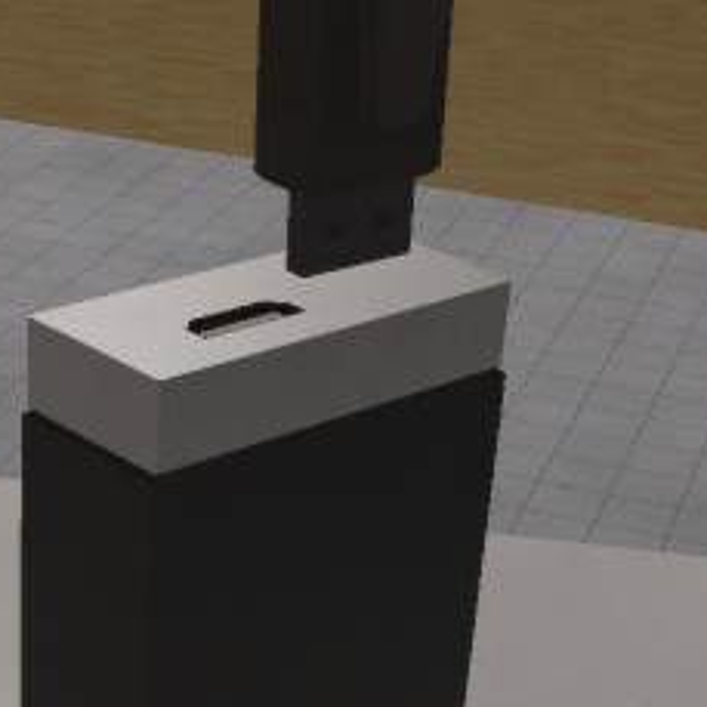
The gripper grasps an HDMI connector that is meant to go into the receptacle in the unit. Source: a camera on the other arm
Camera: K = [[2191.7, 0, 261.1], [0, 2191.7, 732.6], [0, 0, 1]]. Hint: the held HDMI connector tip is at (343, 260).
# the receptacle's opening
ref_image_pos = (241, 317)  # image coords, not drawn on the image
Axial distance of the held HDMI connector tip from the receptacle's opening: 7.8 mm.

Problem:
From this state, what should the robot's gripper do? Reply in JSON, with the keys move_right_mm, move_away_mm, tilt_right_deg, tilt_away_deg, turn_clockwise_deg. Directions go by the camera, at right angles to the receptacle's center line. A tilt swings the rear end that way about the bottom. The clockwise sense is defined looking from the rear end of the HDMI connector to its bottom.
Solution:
{"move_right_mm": -10.0, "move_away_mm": 2.7, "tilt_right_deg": 1, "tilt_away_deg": 1, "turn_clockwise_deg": -5}
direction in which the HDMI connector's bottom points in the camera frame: [-0.03, 0.85, 0.53]
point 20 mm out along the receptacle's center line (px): (252, 126)
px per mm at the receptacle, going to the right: 9.6
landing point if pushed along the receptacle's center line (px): (337, 333)
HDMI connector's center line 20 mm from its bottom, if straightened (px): (359, 60)
